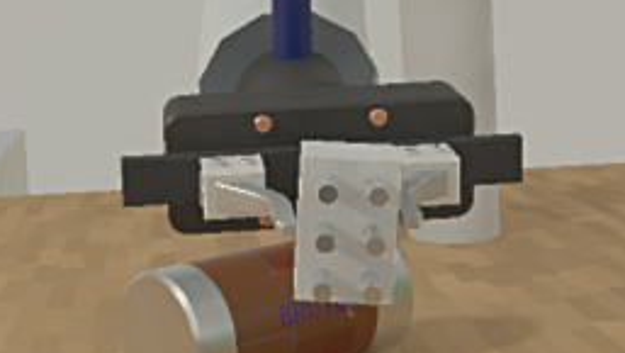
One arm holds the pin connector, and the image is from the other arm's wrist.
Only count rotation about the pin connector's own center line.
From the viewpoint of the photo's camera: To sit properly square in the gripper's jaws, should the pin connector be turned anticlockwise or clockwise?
Anticlockwise
